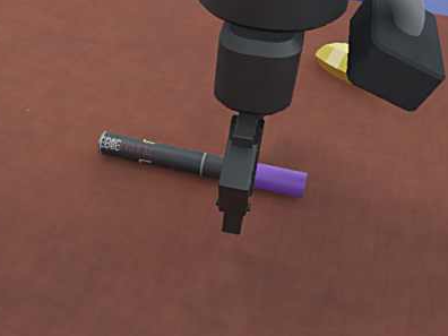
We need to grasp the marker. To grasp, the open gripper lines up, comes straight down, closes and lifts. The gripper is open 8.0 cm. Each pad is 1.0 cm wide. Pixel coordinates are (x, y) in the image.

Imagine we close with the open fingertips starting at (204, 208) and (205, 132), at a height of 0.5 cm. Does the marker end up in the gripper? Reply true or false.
true
